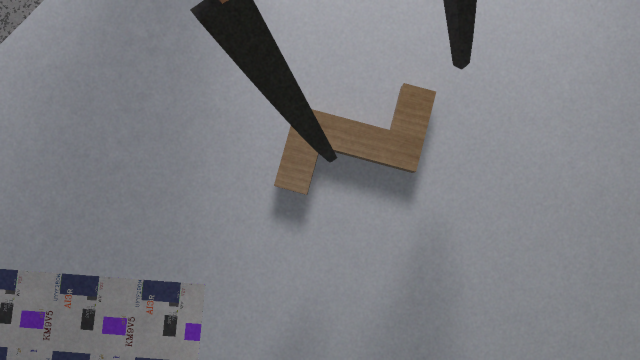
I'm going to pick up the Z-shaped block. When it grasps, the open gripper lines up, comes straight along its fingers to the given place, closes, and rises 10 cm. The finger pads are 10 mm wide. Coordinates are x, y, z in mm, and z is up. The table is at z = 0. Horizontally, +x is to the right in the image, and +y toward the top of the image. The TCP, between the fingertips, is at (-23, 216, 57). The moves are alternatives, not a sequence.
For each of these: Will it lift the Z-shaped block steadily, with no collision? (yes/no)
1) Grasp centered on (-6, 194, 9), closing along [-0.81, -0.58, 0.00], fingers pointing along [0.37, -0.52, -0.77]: no
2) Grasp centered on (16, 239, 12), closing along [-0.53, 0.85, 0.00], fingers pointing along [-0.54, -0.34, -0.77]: no
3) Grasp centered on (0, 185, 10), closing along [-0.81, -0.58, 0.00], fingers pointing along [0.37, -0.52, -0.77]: no
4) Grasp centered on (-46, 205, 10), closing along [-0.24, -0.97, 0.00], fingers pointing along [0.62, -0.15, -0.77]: yes
